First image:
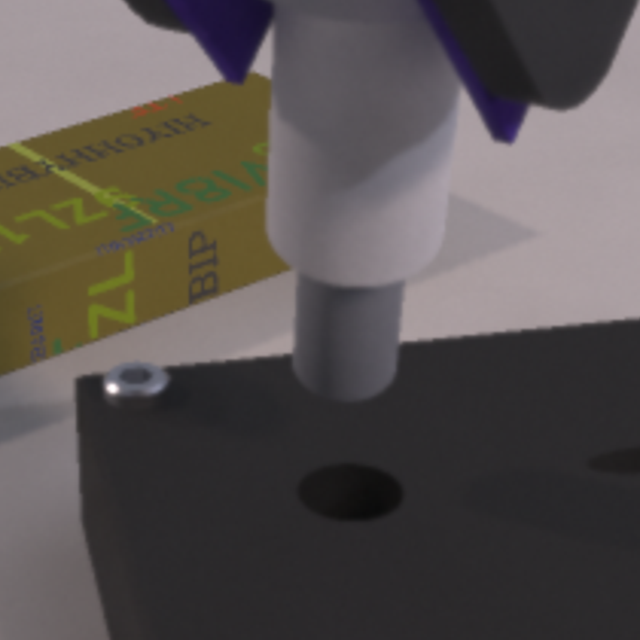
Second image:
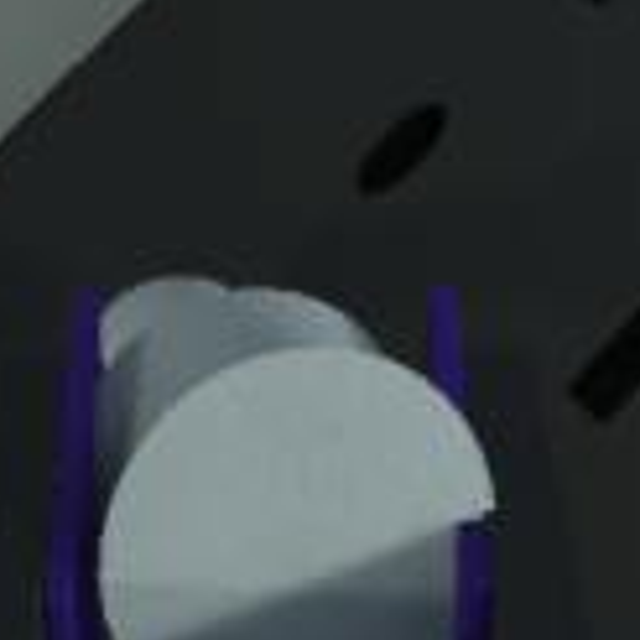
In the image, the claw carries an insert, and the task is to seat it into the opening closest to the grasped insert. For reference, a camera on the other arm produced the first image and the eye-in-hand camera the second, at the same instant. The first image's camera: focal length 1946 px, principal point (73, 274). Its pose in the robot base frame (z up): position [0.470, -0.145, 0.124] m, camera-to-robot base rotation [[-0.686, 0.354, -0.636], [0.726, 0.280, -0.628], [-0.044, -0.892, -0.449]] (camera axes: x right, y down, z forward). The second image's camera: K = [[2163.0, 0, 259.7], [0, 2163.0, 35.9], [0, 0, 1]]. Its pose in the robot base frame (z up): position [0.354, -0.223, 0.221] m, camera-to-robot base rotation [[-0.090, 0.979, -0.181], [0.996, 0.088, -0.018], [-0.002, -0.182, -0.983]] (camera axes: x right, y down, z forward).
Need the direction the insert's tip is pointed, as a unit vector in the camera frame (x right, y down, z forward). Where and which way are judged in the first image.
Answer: [0.04, 0.73, 0.69]
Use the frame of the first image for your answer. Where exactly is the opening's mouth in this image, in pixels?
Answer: (350, 492)
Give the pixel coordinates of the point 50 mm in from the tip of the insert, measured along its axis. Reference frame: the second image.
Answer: (254, 480)
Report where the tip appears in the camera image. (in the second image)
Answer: (152, 332)
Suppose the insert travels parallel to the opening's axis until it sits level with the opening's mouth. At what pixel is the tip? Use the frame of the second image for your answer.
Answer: (158, 338)
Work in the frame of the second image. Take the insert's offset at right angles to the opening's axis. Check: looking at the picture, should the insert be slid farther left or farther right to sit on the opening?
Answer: Farther right
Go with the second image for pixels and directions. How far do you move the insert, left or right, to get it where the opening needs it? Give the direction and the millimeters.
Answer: 3 mm right
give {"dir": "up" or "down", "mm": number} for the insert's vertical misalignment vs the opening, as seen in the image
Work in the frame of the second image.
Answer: {"dir": "up", "mm": 3}
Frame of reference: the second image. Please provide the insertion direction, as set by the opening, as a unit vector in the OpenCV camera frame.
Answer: [0.00, 0.18, 0.98]
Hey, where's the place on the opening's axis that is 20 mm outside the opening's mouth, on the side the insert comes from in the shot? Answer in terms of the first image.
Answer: (355, 293)
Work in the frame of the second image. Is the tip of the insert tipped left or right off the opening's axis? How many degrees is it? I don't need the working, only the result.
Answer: left, 10 degrees
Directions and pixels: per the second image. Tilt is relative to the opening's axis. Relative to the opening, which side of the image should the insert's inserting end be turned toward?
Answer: Right
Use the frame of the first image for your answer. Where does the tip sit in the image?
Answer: (344, 366)
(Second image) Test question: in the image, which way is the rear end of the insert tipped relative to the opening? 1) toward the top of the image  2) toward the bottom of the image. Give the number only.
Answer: 2
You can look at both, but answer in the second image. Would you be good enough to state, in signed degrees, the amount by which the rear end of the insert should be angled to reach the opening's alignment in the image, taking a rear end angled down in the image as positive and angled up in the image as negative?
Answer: -13°
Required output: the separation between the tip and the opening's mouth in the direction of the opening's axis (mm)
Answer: 11 mm
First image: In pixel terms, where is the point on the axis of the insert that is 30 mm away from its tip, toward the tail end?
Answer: (364, 99)
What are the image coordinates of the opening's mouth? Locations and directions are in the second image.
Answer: (187, 369)
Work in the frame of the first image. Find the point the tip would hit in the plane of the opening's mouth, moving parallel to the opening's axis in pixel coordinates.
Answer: (341, 469)
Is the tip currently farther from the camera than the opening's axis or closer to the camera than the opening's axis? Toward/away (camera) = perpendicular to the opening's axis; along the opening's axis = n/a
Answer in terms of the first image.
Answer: farther
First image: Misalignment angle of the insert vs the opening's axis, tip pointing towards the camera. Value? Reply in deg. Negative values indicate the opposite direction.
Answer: -16
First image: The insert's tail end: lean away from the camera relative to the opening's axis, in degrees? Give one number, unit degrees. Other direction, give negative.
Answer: -16
